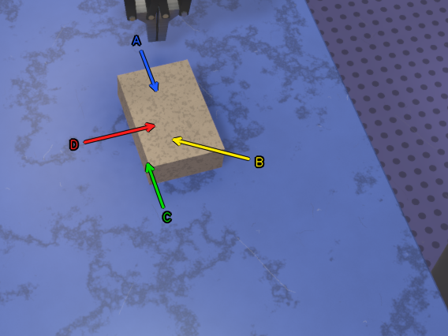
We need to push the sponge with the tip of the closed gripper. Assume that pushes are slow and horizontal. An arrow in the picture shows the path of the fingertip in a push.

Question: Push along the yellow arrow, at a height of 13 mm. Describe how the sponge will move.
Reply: It slides, and turns clockwise by about 35° (seen from above).
